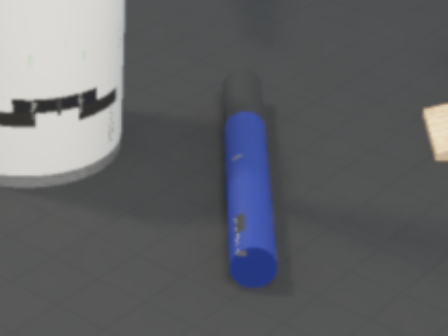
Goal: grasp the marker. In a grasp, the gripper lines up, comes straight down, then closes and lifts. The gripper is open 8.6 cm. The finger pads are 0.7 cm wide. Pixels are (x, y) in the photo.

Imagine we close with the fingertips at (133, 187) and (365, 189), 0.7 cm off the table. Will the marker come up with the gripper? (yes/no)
yes
